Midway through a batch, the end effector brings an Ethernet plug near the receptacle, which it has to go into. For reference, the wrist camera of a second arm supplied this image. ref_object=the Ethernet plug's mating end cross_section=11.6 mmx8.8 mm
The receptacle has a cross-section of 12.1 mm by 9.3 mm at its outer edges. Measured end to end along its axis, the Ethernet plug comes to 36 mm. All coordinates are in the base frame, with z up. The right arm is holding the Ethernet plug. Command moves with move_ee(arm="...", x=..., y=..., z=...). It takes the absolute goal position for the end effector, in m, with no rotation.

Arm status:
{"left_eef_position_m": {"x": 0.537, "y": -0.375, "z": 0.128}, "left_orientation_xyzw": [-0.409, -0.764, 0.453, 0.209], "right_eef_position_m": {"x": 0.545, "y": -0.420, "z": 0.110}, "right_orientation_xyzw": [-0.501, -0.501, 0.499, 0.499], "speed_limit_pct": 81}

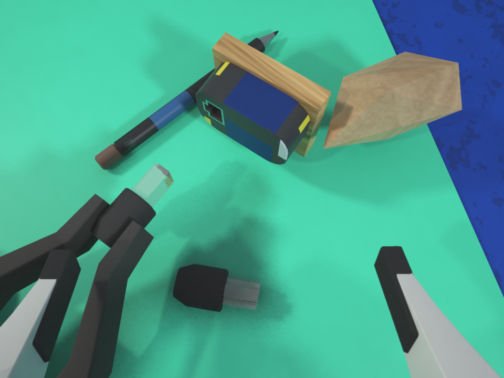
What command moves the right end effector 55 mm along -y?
move_ee(arm="right", x=0.545, y=-0.475, z=0.110)

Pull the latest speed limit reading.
81%
